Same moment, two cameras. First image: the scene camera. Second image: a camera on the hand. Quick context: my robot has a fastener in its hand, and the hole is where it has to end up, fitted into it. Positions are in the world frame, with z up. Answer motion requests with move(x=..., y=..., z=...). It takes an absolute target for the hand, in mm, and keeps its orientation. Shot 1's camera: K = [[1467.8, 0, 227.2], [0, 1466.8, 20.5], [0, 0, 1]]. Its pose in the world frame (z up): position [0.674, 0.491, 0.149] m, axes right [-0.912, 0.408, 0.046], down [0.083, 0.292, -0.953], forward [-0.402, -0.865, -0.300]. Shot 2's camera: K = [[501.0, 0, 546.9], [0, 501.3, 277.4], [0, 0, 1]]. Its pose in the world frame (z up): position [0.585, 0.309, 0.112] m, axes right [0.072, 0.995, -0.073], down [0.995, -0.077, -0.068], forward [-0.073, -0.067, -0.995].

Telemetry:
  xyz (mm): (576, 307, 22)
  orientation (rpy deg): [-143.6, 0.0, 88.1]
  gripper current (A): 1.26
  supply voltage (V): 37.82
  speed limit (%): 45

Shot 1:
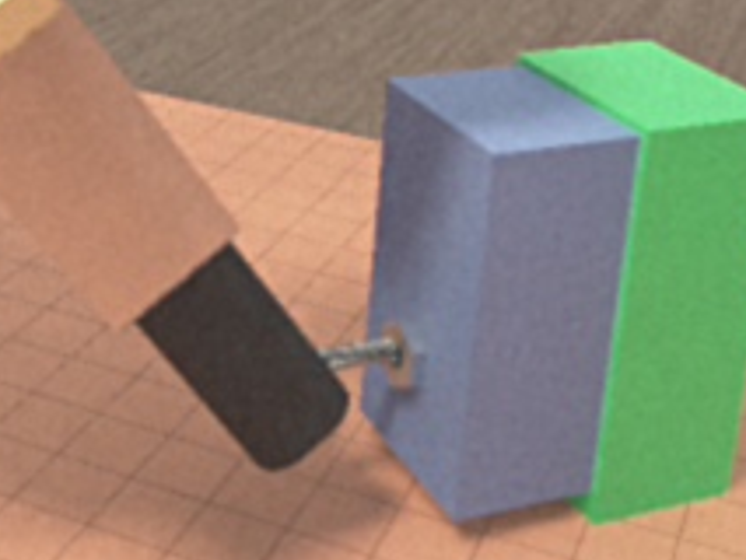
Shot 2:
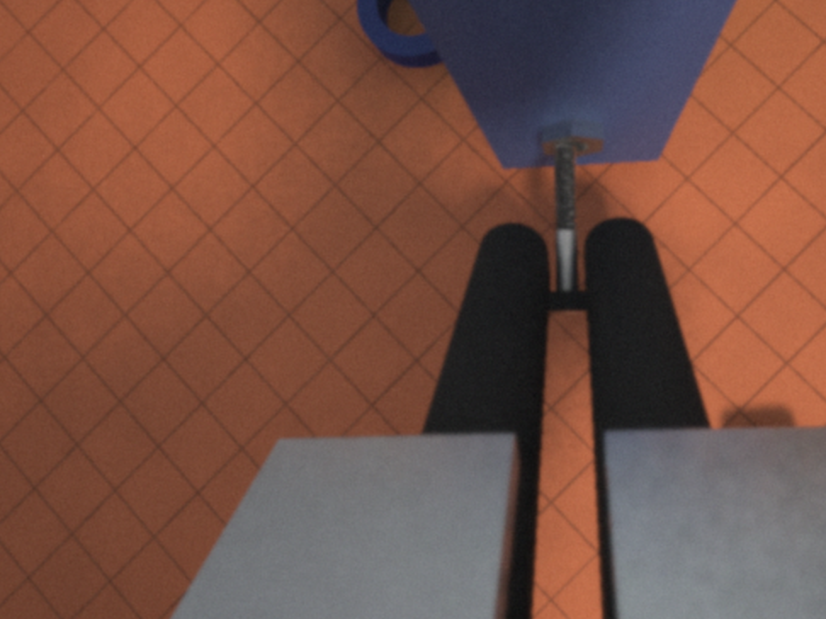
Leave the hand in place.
move(x=576, y=307, z=22)
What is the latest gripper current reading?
1.26 A
